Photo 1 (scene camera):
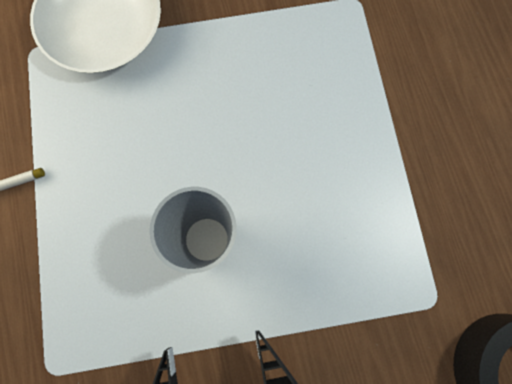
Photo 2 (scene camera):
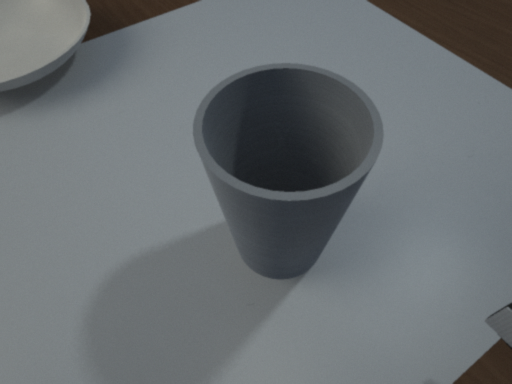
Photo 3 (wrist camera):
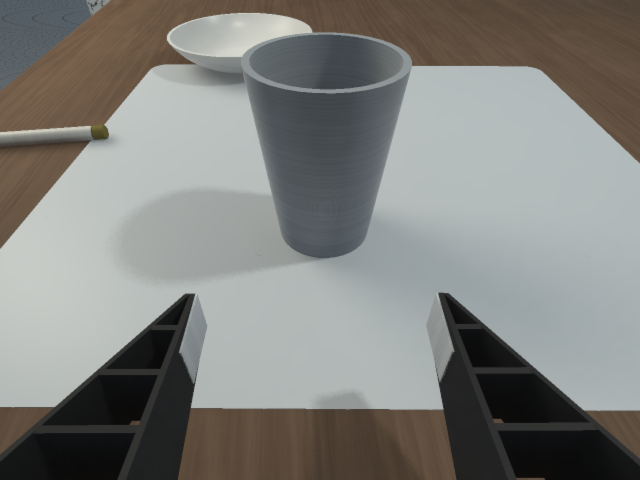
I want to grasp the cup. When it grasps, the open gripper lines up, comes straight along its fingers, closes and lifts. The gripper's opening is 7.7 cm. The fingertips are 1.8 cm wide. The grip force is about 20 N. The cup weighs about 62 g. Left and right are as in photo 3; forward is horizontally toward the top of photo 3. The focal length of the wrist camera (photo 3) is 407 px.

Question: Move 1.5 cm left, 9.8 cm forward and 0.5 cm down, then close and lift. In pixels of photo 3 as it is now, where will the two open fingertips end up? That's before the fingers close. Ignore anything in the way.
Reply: (215, 163) and (363, 163)

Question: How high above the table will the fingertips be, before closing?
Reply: 4.1 cm

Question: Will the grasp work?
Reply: No.

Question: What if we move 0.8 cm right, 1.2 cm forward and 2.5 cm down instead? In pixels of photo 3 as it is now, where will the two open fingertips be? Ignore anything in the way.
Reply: (240, 324) and (432, 323)

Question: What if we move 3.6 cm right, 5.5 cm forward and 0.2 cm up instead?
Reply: (311, 206) and (488, 206)
